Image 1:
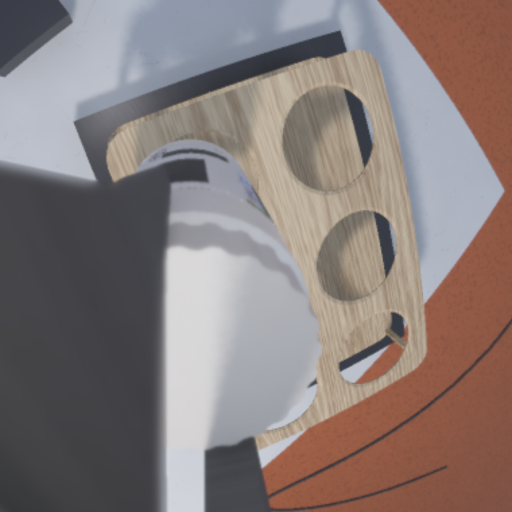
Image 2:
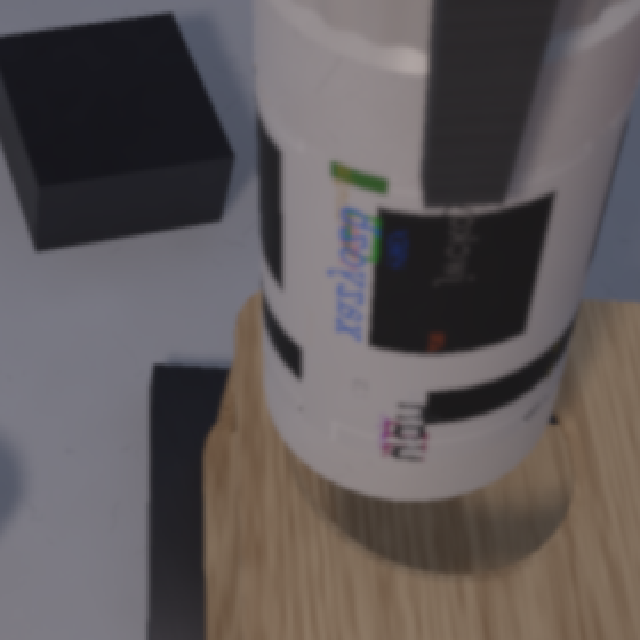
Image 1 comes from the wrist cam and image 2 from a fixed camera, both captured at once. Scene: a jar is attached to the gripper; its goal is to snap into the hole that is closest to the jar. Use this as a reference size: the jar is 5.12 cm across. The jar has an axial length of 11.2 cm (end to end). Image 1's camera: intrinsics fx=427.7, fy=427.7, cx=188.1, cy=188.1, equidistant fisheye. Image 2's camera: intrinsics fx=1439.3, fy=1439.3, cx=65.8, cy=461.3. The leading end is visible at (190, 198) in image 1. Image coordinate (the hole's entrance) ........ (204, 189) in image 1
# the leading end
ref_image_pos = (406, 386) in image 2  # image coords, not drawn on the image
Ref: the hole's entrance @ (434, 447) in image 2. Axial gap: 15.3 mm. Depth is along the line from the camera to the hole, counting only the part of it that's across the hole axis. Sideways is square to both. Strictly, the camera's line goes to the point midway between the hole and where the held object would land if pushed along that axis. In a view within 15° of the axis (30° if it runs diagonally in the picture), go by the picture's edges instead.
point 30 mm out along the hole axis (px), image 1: (220, 203)
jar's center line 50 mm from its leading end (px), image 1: (190, 242)
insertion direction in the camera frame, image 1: [-0.17, -0.19, 0.97]
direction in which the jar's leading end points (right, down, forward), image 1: [0.00, -0.25, 0.97]
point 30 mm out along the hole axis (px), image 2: (481, 353)
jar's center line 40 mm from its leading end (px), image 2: (422, 240)
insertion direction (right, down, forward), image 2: [-0.05, 0.53, 0.84]
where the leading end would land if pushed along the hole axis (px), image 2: (386, 432)
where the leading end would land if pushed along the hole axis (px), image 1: (184, 191)
